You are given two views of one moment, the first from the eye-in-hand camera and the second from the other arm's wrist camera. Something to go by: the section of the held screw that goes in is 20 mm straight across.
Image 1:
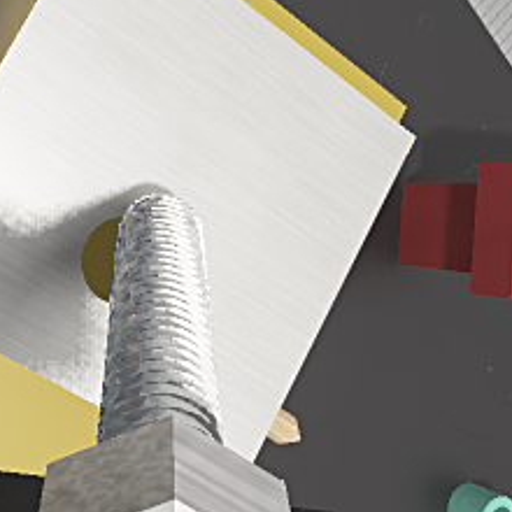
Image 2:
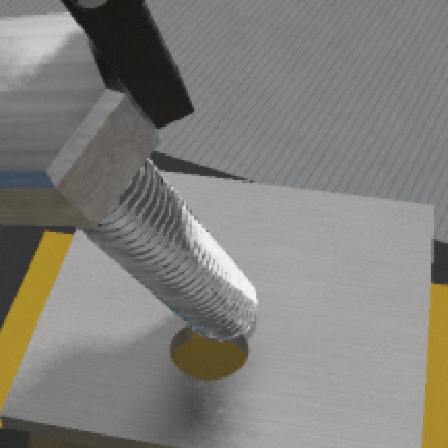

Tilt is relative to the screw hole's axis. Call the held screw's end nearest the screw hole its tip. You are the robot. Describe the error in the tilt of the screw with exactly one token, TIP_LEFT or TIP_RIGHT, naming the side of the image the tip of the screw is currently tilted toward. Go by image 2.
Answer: TIP_RIGHT

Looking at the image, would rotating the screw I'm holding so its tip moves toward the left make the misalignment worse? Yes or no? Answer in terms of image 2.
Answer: No

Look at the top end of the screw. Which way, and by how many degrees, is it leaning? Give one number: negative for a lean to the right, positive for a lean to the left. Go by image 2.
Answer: +15°

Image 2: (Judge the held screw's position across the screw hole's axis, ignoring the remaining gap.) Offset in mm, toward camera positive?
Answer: -9 mm

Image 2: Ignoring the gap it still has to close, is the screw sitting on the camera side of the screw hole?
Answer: No

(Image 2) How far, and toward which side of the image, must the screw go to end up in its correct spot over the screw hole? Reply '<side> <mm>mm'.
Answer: left 4mm

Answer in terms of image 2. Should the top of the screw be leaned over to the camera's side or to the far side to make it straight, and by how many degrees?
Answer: To the far side, 27 degrees.

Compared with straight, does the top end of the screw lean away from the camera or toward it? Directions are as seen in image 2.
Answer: toward

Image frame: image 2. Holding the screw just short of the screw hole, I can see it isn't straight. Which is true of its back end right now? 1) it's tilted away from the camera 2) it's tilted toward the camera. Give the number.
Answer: 2
